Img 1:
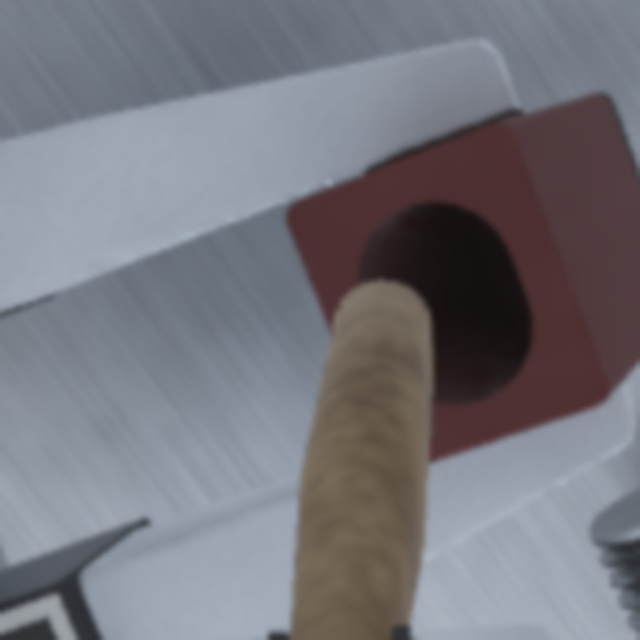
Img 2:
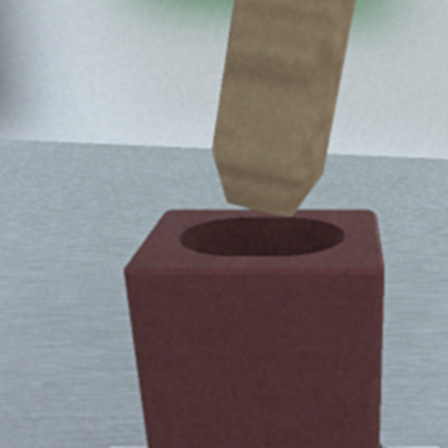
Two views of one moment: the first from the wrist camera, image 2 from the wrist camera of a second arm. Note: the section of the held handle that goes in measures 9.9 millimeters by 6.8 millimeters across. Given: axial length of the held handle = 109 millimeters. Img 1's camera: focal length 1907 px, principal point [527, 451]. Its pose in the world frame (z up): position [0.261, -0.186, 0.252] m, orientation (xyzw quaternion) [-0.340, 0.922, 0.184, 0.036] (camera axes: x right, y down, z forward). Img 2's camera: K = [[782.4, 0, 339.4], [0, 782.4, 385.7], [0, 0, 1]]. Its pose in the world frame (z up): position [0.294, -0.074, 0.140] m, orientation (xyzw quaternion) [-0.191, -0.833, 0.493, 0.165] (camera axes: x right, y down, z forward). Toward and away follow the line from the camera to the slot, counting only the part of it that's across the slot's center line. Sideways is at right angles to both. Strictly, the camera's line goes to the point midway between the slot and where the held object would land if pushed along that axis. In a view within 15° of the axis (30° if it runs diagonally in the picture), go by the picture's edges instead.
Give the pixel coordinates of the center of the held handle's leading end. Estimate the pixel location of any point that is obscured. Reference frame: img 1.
[386, 332]
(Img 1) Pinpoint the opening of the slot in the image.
[444, 304]
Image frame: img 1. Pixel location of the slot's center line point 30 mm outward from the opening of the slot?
[306, 388]
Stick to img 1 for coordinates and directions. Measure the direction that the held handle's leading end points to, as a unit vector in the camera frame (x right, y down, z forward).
[-0.03, -0.35, 0.94]
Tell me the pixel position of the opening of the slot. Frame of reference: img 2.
[262, 235]
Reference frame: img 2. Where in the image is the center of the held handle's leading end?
[259, 208]
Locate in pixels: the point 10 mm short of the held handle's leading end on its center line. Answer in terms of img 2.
[279, 88]
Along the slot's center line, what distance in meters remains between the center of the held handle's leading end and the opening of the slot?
0.0035 m
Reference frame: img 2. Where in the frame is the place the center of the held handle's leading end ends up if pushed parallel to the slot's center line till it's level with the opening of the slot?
[261, 248]
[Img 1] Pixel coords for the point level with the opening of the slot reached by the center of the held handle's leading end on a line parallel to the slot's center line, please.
[400, 324]
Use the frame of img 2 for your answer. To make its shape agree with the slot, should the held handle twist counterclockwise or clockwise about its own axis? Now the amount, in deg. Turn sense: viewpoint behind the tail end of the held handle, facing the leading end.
Counterclockwise, 20 degrees
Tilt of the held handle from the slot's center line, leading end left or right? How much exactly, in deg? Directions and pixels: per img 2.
Left, 13 degrees
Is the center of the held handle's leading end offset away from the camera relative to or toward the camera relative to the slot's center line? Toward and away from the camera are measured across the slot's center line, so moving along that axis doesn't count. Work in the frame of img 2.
Toward
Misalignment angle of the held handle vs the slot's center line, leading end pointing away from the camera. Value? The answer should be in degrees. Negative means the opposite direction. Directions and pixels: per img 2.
-11
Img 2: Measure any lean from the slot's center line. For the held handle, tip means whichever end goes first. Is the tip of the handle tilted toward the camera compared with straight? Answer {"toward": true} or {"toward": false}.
{"toward": true}
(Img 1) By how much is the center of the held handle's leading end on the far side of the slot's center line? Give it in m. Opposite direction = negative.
+0.0038
